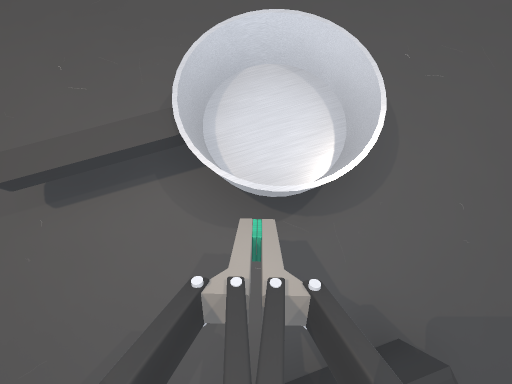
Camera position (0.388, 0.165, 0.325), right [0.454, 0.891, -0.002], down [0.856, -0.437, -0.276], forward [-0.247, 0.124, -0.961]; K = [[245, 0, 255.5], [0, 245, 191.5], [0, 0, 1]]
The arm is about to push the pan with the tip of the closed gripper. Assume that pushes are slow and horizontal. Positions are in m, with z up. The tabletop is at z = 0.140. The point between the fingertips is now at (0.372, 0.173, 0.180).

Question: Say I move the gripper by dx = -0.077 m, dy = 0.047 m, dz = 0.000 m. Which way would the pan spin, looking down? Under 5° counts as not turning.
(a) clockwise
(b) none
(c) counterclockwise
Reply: b

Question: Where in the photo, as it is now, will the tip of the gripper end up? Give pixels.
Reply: (267, 99)

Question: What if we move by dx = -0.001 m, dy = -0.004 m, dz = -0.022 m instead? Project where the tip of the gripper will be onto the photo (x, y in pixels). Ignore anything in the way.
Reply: (251, 236)
